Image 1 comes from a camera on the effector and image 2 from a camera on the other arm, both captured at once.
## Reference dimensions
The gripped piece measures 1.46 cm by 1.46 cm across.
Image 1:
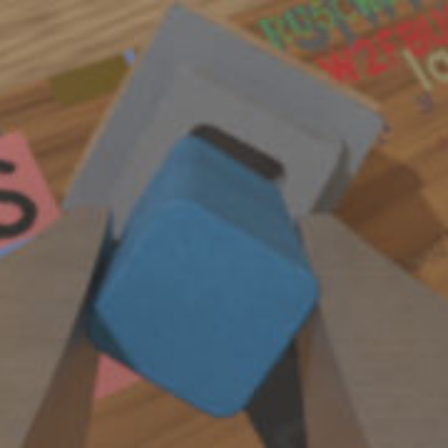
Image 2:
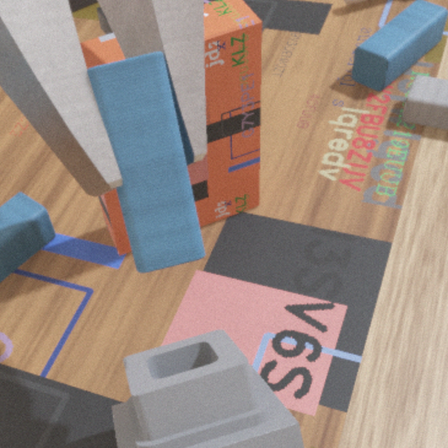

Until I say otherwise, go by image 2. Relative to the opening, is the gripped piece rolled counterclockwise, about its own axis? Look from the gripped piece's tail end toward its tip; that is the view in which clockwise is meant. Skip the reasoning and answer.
no

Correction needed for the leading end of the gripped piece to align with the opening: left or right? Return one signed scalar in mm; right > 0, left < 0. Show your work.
Tip at (169, 258), opening at (181, 359)
Gap along the axis ≈ 23.4 mm
Pushed straight in, it lands at (195, 357)
Its miss has a component of 13.9 px right
Scale that way ≈ 4.43 px/mm
Offset = 13.9 / 4.43 = 3.1 mm
Answer: -3.1

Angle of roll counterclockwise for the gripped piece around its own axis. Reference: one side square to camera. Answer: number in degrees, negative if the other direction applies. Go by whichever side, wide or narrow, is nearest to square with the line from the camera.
+2

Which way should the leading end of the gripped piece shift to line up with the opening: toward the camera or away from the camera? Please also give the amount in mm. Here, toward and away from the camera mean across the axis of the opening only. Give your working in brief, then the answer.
Image 2: tip at (169, 258), opening at (181, 359)
Image 1: tip at (203, 212), opening at (219, 189)
Let g be the gap along the axis, d the offset away from image 2's camera, and s the offset to the right in image 2
s ≈ 3.1 mm
In image 2 it looks 21.5 mm out along the axis: 0.94 g + 0.35 d = 21.5
In image 1 it looks 2.7 mm out along the axis: 0.23 g + 0.79 d - 0.57 s = 2.7
Solving: g = 23.3 mm, d = -1.1 mm
Answer: 1.1 mm away

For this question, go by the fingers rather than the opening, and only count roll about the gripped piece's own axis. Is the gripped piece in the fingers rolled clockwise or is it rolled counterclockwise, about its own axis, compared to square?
clockwise

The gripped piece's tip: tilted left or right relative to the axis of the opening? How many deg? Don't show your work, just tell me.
1° left

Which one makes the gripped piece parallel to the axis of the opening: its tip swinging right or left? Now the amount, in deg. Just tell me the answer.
1° right

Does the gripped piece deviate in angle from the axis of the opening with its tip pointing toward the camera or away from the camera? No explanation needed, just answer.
away

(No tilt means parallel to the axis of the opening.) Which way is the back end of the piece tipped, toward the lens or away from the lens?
Toward the lens
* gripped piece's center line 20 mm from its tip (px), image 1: (203, 253)
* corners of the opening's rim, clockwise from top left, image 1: (197, 116), (293, 168), (240, 259), (146, 209)
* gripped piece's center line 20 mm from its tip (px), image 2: (147, 165)
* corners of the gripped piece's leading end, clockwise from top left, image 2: (134, 258), (197, 243), (207, 258), (137, 275)
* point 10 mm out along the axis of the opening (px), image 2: (170, 318)
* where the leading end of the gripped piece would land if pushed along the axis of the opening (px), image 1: (205, 171)
